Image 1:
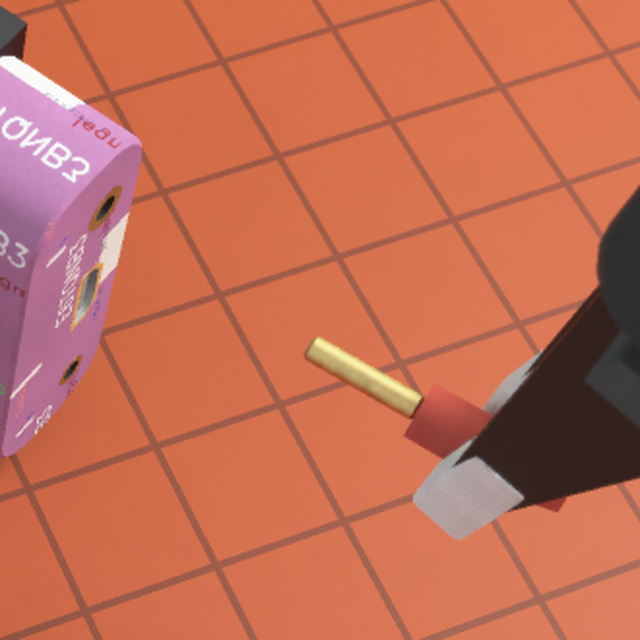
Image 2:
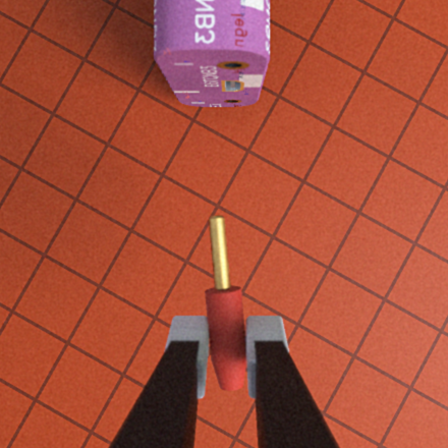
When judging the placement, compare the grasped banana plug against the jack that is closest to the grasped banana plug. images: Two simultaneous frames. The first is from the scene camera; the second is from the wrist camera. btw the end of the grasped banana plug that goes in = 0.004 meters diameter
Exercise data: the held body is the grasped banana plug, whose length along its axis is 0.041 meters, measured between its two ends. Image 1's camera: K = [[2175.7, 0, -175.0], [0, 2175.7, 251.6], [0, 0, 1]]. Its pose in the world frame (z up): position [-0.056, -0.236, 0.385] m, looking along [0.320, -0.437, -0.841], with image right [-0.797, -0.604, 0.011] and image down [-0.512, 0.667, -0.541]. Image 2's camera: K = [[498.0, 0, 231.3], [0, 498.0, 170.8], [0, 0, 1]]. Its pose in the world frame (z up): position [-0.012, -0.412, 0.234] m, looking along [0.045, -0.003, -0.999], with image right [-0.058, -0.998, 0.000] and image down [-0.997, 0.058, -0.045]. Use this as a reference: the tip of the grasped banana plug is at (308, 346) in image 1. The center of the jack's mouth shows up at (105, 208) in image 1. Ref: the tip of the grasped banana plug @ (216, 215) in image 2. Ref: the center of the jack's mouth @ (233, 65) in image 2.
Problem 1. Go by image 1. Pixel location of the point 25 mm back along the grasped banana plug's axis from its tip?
(463, 435)
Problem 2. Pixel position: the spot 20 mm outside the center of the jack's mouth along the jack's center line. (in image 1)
(211, 279)
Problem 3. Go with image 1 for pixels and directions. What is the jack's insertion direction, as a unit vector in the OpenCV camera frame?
[-0.76, -0.55, 0.34]
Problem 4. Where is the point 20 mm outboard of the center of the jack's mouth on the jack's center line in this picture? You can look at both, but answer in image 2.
(233, 141)
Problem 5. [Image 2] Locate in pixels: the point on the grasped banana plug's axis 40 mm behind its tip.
(231, 381)
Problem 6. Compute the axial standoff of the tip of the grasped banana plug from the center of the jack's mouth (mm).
38.8 mm
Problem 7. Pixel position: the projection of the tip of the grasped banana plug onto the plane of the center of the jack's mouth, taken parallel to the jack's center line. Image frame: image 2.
(216, 58)
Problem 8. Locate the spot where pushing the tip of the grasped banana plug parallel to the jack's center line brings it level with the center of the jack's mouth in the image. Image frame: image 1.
(94, 201)
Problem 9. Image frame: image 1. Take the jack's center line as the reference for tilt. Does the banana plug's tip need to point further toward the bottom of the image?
No
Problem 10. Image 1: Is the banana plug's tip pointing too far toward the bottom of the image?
Yes
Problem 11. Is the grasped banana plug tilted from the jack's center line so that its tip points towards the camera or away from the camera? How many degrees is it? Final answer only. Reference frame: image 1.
towards, 3°
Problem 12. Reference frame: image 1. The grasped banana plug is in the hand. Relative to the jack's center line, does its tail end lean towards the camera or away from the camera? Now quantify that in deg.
away, 3°
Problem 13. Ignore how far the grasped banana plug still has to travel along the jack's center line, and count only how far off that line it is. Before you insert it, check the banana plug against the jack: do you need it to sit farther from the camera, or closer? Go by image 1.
Farther
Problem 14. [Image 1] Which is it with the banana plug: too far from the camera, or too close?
Too close to the camera, 7.7 mm.
